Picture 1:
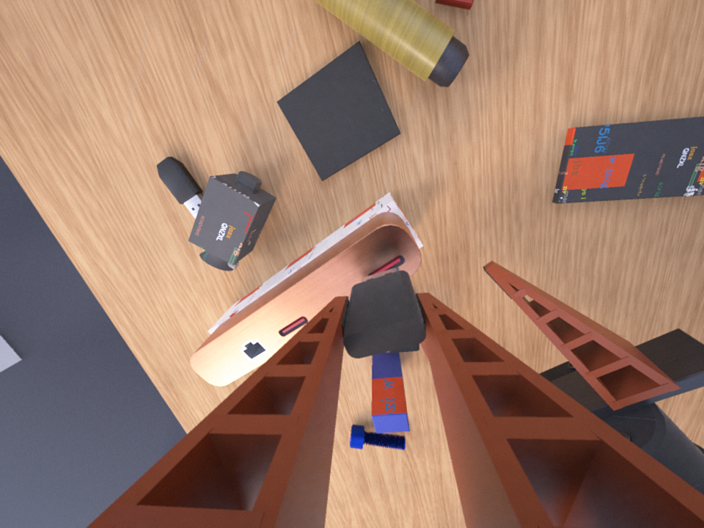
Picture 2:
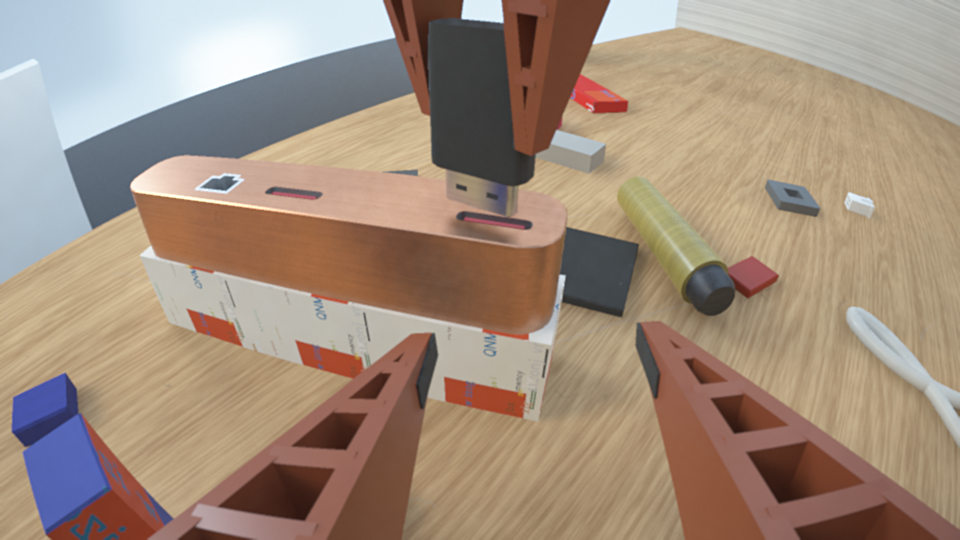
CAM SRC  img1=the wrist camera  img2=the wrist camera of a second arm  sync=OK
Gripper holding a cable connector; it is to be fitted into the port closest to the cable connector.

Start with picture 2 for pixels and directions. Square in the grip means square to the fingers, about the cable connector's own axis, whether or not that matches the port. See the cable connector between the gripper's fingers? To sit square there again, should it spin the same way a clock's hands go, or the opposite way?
It should spin the same way as a clock's hands, by 16°.
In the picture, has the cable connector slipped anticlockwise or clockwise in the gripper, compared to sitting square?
anticlockwise
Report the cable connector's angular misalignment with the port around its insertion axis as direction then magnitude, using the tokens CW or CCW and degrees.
CW 15
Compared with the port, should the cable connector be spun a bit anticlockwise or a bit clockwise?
anticlockwise
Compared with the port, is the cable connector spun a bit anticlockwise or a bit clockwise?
clockwise
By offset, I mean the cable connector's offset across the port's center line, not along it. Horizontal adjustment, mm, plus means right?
3.3 mm
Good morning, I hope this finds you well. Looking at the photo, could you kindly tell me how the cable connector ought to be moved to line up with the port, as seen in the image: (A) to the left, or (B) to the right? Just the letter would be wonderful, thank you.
B
